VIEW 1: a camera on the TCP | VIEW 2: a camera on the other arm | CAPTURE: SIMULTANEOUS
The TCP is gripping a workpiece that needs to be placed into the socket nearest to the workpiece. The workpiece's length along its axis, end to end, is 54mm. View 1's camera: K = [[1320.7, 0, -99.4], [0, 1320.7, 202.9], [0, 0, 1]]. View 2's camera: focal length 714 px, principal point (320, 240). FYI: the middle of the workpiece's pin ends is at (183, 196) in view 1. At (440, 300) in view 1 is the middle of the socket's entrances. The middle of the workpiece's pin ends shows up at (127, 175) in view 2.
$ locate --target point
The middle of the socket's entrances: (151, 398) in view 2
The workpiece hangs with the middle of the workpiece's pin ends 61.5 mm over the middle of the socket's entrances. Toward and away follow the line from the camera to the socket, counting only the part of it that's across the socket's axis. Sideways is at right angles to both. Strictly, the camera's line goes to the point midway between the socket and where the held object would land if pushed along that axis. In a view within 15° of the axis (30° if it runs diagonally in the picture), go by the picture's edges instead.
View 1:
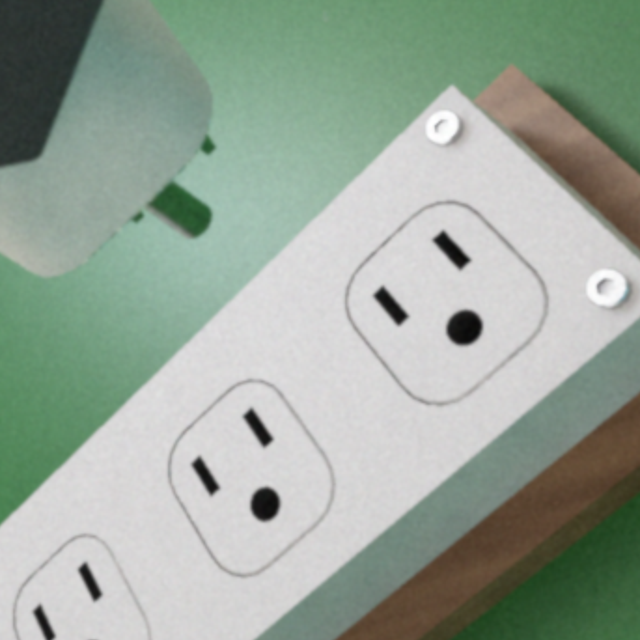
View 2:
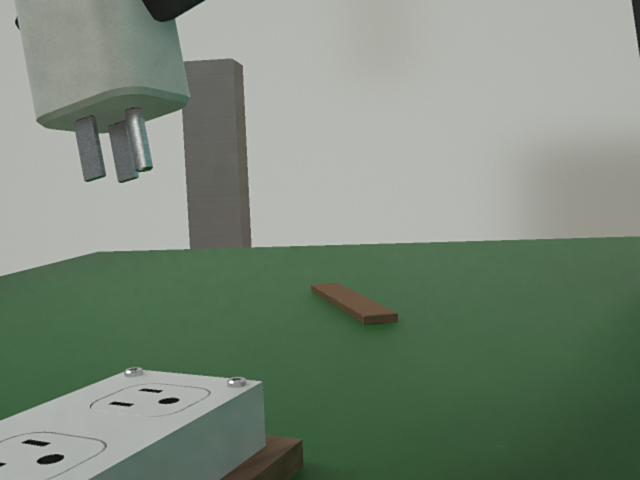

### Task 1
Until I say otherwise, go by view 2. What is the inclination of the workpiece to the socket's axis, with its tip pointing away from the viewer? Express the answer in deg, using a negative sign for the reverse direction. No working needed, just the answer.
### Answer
-9
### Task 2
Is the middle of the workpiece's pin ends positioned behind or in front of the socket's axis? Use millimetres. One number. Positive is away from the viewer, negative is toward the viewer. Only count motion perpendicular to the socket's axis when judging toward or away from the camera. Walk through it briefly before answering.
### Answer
View 2: tip at (127, 175), socket at (151, 398)
View 1: tip at (183, 196), socket at (440, 300)
Let g be the gap along the axis, d the offset away from view 2's camera, and s the offset to the right in view 2
s ≈ -2.7 mm
In view 2 it looks 58.1 mm out along the axis: 0.96 g + 0.29 d = 58.1
In view 1 it looks 3.9 mm across the axis (down is positive): -0.93 d - 0.36 s = 3.9
Solving: g = 61.5 mm, d = -3.1 mm
Final answer: -3.1
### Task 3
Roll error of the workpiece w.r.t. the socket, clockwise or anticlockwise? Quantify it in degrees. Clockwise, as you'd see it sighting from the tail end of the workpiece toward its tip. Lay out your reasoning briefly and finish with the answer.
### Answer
Across its tip, its midline runs from (104, 182) to (151, 168)
Matched to the socket, that would run from (103, 182) to (151, 168)
So it's rolled about 1° clockwise
Final answer: Clockwise, 1°
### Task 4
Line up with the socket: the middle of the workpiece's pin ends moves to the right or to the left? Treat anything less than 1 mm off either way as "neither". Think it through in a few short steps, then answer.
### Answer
Tip at (127, 175), socket at (151, 398)
Gap along the axis ≈ 61.5 mm
Pushed straight in, it lands at (141, 403)
Its miss has a component of 10.0 px to the left
Scale that way ≈ 3.78 px/mm
Offset = 10.0 / 3.78 = 2.6 mm
Final answer: Right
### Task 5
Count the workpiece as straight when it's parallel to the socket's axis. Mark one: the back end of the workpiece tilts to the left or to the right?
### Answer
left
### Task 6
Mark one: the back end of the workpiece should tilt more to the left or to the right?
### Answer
right
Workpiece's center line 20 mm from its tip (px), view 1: (75, 119)
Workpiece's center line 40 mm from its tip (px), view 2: (99, 28)
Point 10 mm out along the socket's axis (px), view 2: (149, 363)
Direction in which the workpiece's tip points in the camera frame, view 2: [0.19, 0.98, -0.04]
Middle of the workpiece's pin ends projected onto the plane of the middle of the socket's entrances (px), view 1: (420, 319)
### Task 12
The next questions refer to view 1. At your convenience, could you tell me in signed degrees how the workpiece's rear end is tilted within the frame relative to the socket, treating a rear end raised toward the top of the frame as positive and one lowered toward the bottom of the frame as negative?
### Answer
+6°
